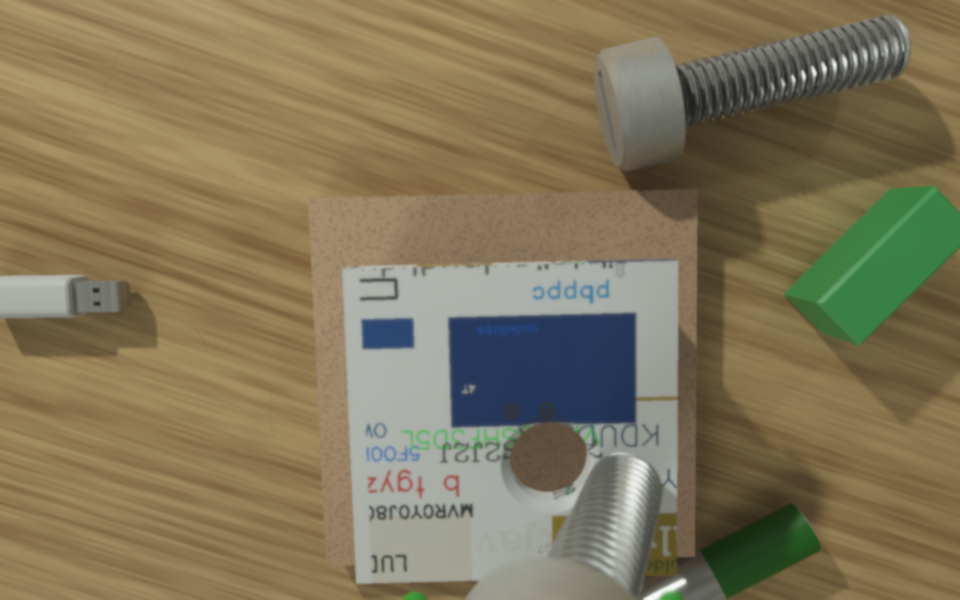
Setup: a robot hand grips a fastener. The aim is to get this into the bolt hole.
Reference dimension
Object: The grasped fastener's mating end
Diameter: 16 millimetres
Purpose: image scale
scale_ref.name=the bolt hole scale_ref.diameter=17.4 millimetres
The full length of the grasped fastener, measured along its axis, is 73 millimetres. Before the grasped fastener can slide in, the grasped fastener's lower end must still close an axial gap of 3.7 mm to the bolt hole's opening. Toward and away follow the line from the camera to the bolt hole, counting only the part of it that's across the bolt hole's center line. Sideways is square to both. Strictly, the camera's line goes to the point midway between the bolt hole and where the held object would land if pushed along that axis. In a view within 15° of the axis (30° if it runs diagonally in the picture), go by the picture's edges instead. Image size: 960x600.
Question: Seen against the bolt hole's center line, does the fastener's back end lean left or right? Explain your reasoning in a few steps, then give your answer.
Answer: Tip at (625, 486)
30 mm back along its center line: (599, 558)
If it were straight, that would be at (660, 551)
The difference has a component of 59.1 px left
At about 5.91 px/mm, that's 59.1 / 5.91 = 10.0 mm
Its back end leans asin(10.0 / 30) = 19° that way, so its tip points right
Answer: Left

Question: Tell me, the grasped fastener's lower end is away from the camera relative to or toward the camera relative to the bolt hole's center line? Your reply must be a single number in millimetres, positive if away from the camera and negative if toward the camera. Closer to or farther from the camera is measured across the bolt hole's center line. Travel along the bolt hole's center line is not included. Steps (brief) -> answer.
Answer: Tip at (625, 486), bolt hole at (550, 464)
Gap along the axis ≈ 3.7 mm
Pushed straight in, it lands at (622, 480)
Its miss has a component of 41.0 px away from the camera
Scale that way ≈ 4.54 px/mm
Offset = 41.0 / 4.54 = 9.0 mm
Answer: 9.0

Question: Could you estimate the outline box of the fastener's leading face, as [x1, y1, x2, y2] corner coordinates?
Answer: [591, 453, 660, 519]

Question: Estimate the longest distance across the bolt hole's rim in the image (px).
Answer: 81

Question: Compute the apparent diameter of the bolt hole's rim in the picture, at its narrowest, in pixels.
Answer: 78

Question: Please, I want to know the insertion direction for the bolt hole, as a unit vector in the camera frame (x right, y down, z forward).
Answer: [-0.01, -0.11, 0.99]

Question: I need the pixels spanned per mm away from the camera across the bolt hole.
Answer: 4.6

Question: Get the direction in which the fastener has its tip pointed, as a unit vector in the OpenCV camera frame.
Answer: [0.33, -0.17, 0.93]
